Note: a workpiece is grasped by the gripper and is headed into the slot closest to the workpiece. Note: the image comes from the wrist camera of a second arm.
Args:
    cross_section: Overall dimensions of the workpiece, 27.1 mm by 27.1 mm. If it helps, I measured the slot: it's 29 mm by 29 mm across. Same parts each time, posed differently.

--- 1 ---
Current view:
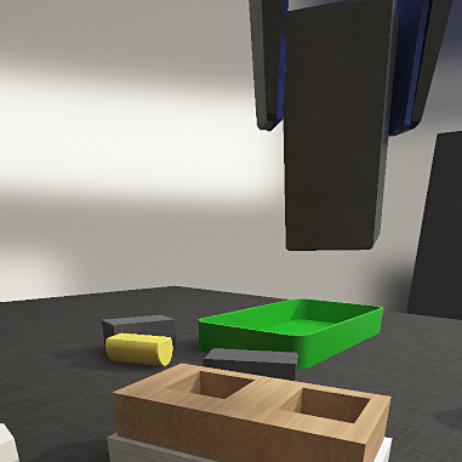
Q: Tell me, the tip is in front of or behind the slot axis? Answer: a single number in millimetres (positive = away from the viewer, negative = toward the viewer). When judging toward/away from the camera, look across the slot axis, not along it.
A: 1
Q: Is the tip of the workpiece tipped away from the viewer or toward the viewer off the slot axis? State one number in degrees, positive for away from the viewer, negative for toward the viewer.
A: 8.3
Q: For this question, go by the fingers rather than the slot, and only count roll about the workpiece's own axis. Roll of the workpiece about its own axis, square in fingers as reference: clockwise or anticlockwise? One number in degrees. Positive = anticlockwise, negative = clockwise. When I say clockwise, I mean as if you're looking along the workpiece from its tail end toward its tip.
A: -25.8

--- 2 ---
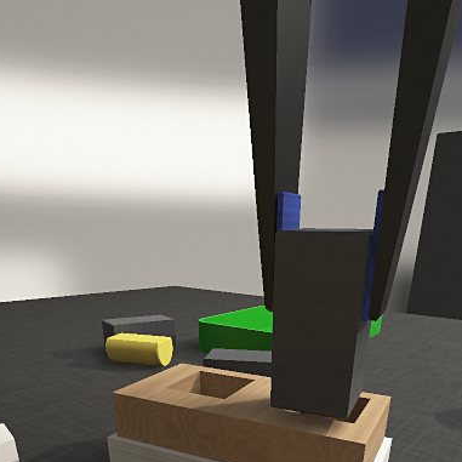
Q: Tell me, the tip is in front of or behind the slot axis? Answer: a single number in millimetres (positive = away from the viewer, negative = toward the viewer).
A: -9
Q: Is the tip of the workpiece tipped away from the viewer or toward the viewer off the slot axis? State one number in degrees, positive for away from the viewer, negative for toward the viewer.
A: 2.5
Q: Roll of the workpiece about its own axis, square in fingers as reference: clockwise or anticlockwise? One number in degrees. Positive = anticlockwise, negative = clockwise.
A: -0.1

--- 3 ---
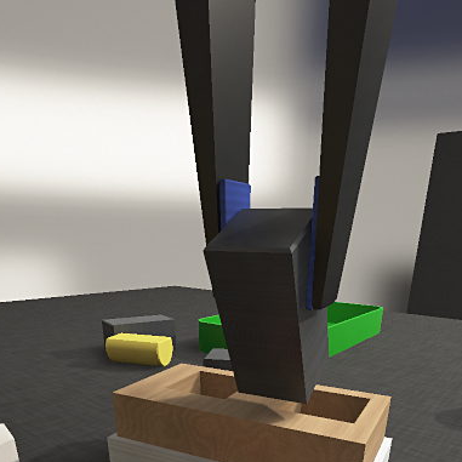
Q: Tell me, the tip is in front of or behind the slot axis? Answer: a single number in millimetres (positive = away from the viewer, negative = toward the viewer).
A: 0
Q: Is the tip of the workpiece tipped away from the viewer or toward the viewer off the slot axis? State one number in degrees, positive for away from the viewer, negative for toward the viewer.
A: 23.8
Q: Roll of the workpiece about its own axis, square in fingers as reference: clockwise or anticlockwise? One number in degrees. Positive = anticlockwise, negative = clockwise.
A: 0.1

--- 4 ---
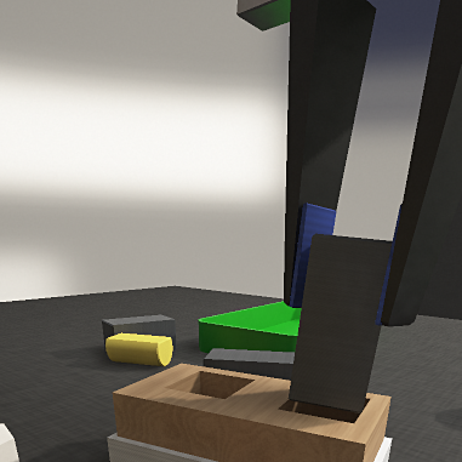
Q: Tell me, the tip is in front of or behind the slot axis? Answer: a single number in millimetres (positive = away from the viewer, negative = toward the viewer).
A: 2
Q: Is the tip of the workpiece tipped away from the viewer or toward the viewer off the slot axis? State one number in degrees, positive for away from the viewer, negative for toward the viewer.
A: -3.1
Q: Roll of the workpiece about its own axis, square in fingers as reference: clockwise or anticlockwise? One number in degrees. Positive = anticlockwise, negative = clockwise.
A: 29.7

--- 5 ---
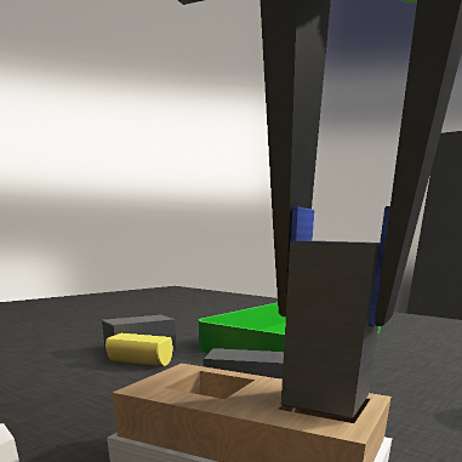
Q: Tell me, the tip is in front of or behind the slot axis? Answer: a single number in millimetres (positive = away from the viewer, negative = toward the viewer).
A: 0
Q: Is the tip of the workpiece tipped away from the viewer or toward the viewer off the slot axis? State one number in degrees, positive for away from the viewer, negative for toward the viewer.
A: 0.0
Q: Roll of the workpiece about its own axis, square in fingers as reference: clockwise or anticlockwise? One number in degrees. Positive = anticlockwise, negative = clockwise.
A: 0.0

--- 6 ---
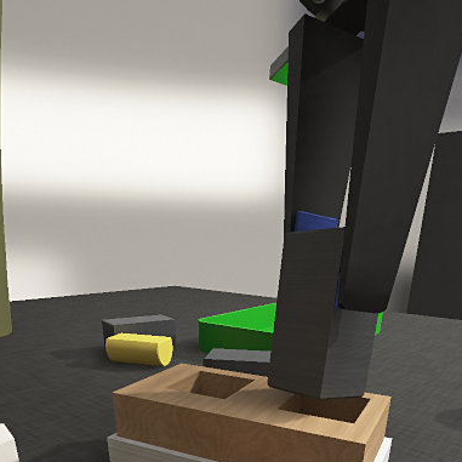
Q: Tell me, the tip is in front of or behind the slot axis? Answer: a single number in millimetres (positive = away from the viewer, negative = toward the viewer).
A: 3
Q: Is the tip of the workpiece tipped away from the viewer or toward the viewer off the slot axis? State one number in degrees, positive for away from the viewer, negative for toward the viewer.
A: -10.3
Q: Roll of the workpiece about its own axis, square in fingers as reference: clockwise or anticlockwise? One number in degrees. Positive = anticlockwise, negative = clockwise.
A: 18.6

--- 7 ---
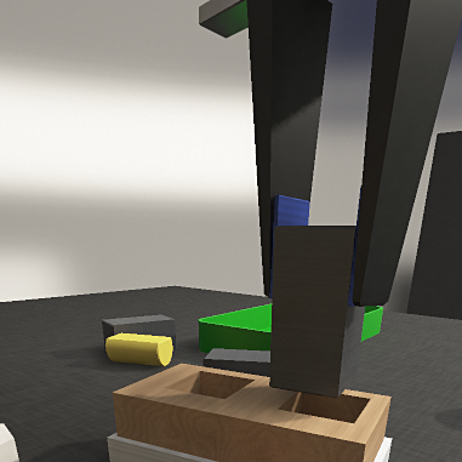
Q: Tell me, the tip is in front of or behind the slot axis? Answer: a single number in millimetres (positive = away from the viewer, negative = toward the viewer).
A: 7
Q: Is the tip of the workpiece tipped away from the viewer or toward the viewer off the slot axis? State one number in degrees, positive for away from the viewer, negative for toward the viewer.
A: 0.3
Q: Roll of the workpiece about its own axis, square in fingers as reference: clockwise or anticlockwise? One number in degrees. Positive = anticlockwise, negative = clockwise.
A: 19.3

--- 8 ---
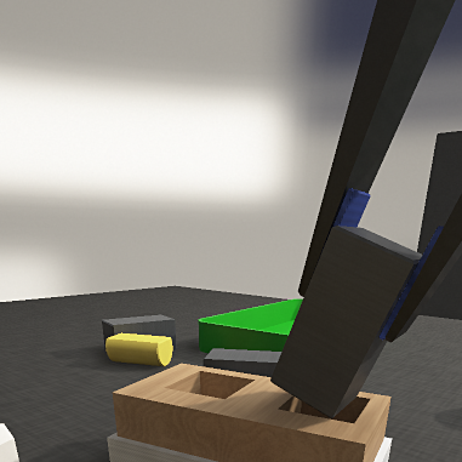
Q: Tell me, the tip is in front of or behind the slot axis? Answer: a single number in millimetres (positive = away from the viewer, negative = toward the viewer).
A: 1
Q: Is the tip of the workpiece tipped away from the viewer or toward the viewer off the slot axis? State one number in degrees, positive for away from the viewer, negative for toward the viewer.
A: 7.2
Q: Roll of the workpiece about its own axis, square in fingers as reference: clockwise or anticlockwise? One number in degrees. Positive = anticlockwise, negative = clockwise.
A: 0.0
